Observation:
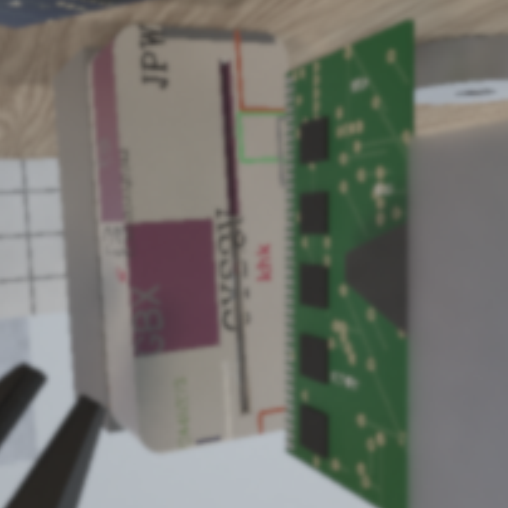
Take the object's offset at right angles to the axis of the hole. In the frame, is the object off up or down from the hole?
down
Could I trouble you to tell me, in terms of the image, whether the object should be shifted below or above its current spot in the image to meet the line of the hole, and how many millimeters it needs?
Above, 4.7 mm
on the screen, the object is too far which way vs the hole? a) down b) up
a
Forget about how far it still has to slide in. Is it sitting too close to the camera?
No
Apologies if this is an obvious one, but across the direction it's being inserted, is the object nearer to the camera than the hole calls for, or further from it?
further
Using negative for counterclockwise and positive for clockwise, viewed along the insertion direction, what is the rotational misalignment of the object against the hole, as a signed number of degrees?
+4°
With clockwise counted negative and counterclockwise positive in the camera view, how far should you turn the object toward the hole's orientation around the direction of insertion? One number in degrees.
+4°
